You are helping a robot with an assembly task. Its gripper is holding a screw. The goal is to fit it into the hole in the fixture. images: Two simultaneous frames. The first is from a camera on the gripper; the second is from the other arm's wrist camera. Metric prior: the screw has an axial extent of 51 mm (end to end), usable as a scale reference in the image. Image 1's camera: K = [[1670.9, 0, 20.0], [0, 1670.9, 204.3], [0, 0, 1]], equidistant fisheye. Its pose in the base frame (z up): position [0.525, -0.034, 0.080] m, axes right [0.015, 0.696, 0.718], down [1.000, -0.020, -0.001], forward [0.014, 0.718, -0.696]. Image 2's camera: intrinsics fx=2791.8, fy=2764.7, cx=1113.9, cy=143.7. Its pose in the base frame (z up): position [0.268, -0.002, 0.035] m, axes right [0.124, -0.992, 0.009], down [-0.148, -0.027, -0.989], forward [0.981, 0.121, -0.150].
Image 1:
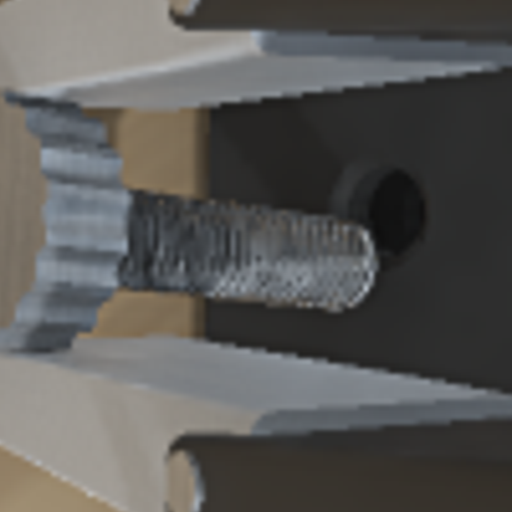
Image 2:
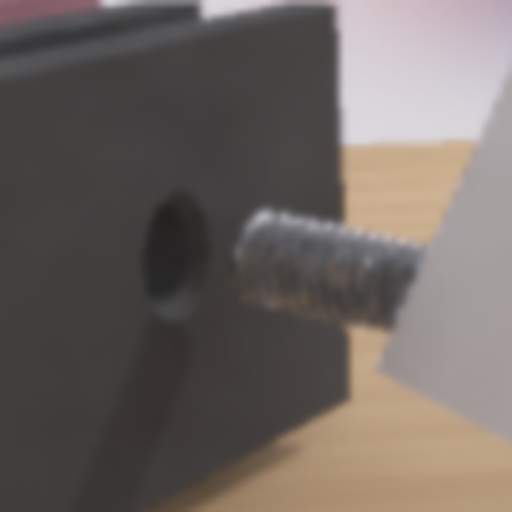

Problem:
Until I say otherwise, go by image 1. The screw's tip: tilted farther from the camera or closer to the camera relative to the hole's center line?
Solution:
Closer
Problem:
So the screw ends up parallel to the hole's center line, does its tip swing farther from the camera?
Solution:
Yes
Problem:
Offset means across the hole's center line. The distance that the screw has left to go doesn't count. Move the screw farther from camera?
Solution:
No
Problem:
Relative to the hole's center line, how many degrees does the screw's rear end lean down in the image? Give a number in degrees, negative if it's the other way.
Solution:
-4
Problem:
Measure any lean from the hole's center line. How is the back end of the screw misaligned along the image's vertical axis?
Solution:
Tilted up
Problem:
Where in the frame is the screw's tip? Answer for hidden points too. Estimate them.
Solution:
(343, 264)
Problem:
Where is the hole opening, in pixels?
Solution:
(378, 211)
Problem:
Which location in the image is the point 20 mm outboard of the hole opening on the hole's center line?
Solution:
(275, 207)
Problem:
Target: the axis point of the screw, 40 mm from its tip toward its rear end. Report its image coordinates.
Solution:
(62, 231)
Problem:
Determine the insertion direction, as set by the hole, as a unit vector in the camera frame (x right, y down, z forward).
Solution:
[0.70, 0.03, 0.72]
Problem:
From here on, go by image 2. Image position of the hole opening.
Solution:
(177, 255)
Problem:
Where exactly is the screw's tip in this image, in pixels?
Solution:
(256, 257)
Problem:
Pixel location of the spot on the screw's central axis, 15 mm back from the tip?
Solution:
(389, 285)
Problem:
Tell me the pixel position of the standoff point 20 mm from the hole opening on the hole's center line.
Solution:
(365, 264)
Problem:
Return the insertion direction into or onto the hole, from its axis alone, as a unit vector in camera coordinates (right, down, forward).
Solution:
[-0.99, -0.03, 0.17]
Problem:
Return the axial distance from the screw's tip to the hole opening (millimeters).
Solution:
5 mm
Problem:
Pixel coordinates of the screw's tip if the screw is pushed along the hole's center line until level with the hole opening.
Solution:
(206, 255)
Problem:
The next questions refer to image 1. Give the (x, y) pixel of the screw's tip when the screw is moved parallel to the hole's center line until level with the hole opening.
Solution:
(369, 264)
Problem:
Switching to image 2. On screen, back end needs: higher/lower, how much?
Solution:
Higher, 8°
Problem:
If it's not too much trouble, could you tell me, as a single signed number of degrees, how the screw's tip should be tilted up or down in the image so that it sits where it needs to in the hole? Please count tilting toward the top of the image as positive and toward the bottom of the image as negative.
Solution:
-8°
